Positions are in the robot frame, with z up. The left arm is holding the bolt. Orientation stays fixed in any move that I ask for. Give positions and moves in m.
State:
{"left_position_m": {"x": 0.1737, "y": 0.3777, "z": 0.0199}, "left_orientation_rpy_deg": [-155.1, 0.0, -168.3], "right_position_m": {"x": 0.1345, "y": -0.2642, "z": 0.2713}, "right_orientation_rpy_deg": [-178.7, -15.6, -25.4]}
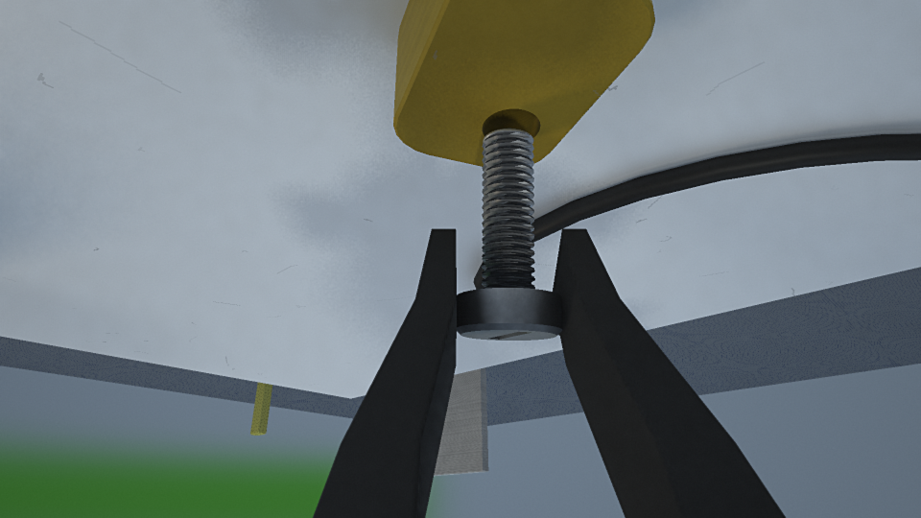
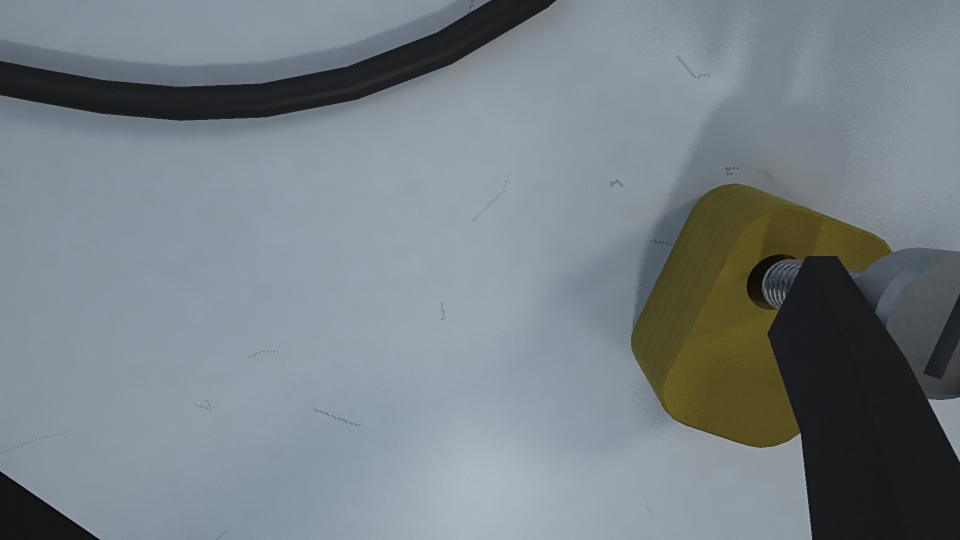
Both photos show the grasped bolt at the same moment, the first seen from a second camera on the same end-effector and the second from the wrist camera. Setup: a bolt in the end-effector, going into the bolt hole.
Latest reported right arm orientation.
[-178.7, -15.6, -25.4]
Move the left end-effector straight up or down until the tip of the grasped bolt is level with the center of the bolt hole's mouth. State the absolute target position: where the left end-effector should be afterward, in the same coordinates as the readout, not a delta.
{"x": 0.1737, "y": 0.3777, "z": 0.0176}
